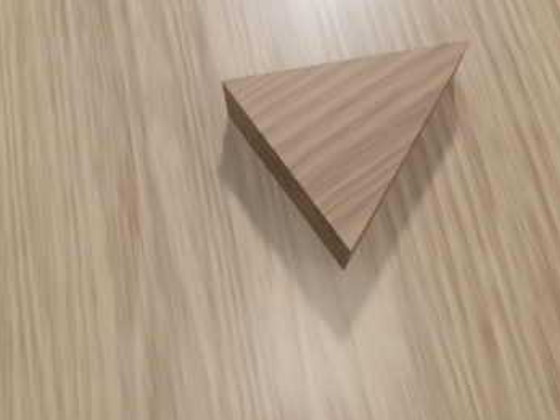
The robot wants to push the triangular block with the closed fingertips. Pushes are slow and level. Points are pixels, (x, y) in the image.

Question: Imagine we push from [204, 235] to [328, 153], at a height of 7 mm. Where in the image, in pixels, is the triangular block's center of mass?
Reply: [345, 135]

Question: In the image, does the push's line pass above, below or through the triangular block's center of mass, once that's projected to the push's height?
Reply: Through it

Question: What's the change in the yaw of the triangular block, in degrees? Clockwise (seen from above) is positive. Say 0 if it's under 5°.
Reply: 0
